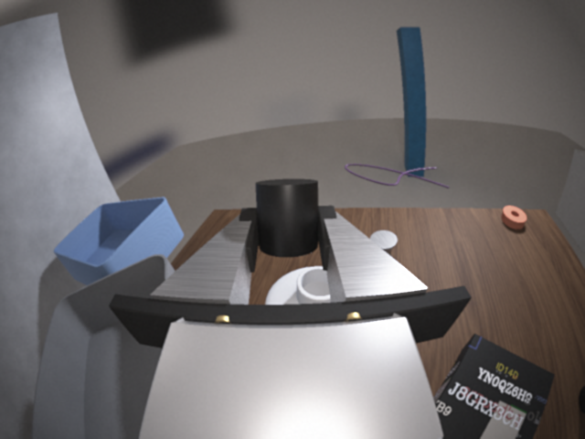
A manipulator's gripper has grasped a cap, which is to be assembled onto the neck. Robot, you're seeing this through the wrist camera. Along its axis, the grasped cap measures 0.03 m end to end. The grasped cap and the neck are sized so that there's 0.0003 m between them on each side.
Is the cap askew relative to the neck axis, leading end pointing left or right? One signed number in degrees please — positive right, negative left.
+1

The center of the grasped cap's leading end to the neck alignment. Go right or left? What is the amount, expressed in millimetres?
15.3 mm right

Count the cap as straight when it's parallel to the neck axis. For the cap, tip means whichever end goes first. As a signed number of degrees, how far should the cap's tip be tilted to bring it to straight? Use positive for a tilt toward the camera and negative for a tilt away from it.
-19°

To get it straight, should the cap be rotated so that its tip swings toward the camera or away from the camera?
Away from the camera

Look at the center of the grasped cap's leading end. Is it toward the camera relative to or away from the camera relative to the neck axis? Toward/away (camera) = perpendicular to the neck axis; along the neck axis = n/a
away

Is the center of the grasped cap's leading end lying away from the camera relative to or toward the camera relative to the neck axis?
away
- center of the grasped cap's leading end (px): x=288, y=246
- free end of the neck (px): x=319, y=281
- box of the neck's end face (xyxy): [297, 266, 341, 299]
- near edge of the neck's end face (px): x=320, y=299
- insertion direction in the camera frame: [0.02, 0.84, 0.55]
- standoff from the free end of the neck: 19.1 mm
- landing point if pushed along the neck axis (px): x=289, y=274
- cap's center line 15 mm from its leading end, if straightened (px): x=287, y=219
